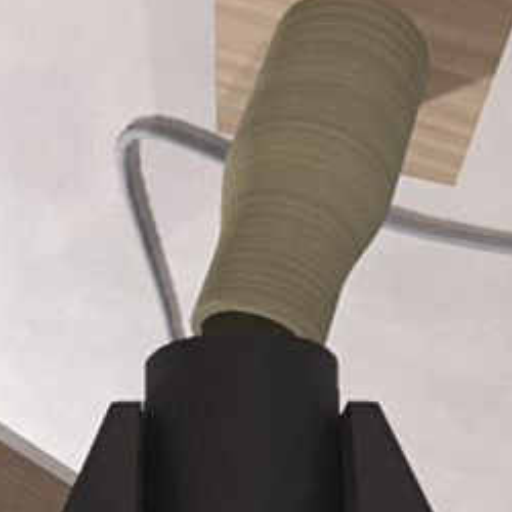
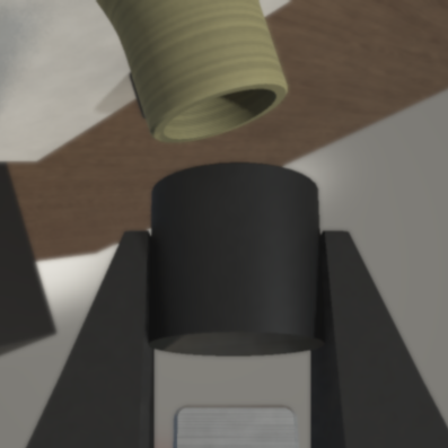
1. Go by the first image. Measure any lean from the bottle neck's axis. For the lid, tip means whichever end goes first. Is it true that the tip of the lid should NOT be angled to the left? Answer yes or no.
yes

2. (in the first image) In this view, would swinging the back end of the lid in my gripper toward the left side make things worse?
No

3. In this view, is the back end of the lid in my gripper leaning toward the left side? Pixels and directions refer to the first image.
No

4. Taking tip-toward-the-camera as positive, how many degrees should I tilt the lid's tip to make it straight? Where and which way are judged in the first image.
-7 degrees

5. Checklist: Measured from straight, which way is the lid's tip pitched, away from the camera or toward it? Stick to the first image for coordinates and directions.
The tip is pitched 7° toward the camera.

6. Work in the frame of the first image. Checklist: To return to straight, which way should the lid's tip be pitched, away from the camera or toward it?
The tip should be pitched 7° away from the camera.

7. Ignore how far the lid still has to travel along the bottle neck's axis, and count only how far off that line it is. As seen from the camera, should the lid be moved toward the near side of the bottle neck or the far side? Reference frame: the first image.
far

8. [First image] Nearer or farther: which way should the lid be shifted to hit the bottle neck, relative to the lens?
Farther

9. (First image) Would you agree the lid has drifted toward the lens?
Yes
